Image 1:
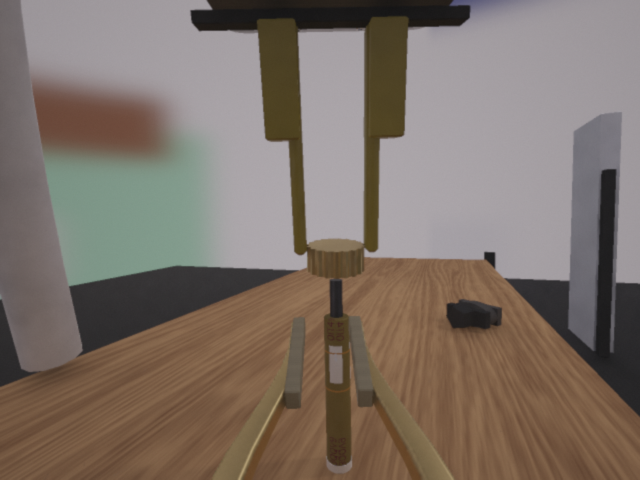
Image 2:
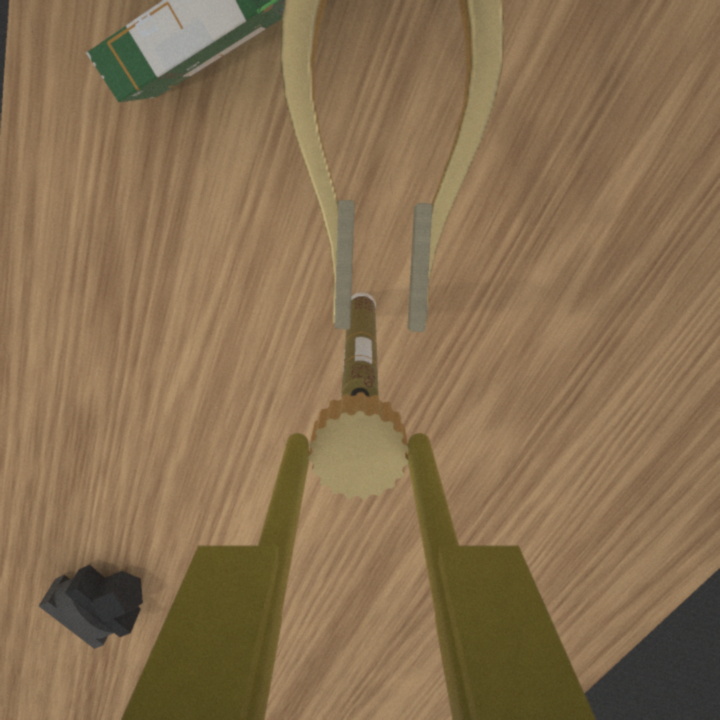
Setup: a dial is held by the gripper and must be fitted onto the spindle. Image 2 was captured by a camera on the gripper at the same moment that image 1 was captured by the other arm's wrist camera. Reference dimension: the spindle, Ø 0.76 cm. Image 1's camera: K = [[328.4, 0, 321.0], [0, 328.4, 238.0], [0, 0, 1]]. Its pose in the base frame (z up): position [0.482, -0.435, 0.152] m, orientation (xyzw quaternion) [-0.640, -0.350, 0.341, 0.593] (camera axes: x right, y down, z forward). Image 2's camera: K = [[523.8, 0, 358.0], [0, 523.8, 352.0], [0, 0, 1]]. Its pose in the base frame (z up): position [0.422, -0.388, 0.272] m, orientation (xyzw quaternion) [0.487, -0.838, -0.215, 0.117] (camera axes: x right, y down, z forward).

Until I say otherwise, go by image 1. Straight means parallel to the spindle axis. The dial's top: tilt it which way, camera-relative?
Away from the camera.
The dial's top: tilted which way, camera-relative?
Toward the camera.
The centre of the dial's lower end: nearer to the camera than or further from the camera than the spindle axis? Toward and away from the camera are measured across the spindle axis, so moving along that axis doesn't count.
Nearer
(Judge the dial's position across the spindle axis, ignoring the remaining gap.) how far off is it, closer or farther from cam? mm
closer, 1.5 mm
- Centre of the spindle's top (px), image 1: (335,279)
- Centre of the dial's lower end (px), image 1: (335,269)
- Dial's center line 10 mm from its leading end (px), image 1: (335,252)
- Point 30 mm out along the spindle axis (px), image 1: (334,228)
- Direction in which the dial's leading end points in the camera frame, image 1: [0.01, 0.98, 0.22]
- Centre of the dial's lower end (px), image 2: (359,435)
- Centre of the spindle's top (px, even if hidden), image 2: (359,427)
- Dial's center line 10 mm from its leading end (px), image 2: (358,449)
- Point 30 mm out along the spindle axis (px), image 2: (358,484)
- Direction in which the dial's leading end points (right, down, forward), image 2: [0.02, -0.33, 0.94]
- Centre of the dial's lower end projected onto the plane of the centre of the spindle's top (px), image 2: (359,424)
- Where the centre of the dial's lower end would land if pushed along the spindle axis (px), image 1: (335,280)
